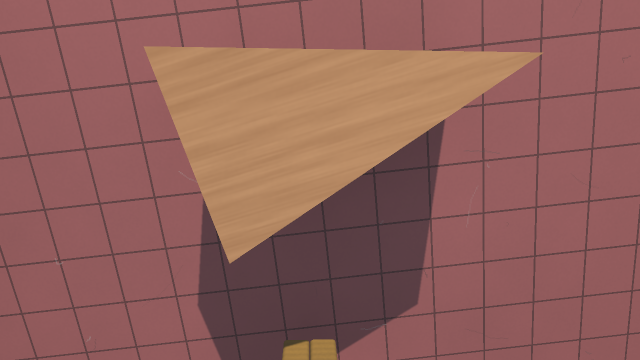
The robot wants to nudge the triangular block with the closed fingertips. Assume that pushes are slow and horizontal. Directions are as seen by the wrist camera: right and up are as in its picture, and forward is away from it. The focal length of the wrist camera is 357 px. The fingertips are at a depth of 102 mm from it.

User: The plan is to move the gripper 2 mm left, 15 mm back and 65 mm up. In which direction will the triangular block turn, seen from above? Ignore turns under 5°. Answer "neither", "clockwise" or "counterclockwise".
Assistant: clockwise

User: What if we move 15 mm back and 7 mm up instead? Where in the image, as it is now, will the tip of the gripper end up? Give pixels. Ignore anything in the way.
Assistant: (307, 356)
